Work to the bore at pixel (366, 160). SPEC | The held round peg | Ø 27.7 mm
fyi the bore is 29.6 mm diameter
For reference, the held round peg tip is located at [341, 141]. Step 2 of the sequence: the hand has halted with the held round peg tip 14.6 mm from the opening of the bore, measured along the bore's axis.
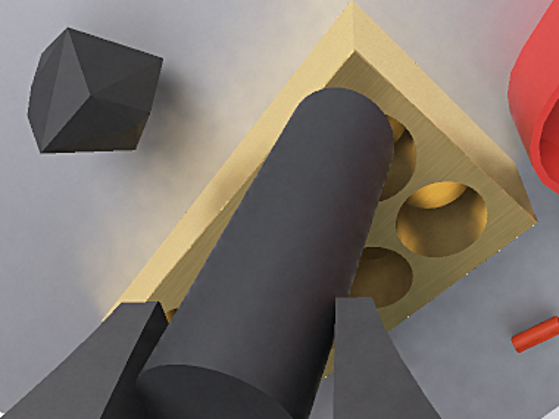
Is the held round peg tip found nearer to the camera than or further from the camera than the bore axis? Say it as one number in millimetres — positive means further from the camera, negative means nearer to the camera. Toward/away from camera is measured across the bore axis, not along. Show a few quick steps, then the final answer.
Tip at [341, 141], bore at [366, 160]
Gap along the axis ≈ 14.6 mm
Pushed straight in, it lands at [341, 114]
Its miss has a component of 47.2 px nearer to the camera
Scale that way ≈ 3.32 px/mm
Offset = 47.2 / 3.32 = 14.2 mm
So: -14.2
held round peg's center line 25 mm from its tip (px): [316, 198]
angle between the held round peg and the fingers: 13 degrees
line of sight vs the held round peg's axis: 32 degrees
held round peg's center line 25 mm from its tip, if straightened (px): [341, 197]
